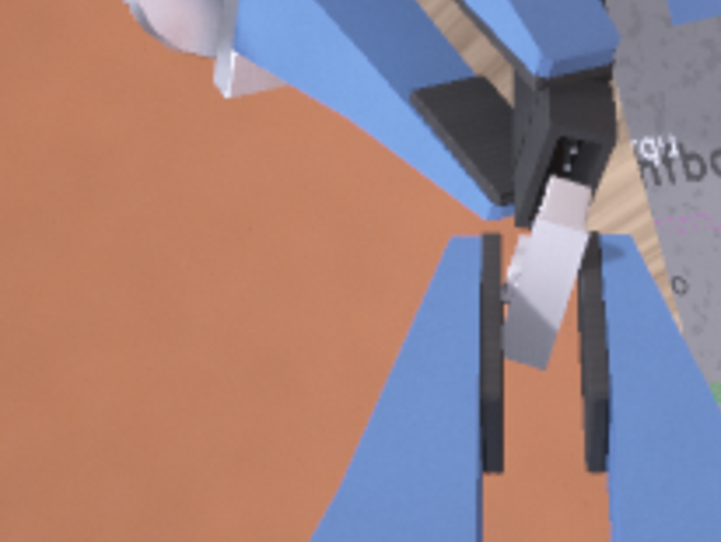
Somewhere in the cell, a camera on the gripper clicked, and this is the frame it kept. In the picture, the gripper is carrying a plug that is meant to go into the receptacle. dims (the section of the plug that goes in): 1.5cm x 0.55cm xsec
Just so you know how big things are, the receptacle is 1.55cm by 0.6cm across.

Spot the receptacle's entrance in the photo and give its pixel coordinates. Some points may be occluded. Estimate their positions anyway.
[564, 183]
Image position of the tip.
[555, 236]
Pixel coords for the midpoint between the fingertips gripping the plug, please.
[540, 270]
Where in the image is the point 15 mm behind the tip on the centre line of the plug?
[547, 270]
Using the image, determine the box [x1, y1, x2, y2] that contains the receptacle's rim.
[527, 135, 603, 229]
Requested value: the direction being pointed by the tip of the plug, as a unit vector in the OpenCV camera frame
[0.10, -0.29, 0.95]
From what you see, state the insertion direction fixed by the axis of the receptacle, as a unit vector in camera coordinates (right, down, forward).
[0.00, -0.72, 0.70]
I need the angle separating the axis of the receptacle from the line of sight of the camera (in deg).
42
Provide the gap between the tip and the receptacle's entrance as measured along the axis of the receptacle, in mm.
10.5
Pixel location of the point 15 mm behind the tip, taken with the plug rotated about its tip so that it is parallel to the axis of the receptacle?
[558, 324]
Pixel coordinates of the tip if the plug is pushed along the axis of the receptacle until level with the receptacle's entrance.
[552, 181]
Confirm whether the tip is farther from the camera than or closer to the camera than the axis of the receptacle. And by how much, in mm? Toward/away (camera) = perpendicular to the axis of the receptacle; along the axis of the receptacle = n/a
0.4 mm closer
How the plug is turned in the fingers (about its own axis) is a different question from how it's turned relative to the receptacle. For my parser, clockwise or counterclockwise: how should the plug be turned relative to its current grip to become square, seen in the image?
counterclockwise
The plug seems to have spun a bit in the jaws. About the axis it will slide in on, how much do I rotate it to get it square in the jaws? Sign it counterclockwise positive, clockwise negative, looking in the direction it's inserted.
17°
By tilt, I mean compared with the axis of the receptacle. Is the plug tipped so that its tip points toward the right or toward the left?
Its tip points toward the right.
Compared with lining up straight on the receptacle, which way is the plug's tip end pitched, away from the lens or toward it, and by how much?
Away from the lens, 29°
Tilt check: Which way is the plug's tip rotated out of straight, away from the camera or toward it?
The tip is rotated 29° away from the camera.
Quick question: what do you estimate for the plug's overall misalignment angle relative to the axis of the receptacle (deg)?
29
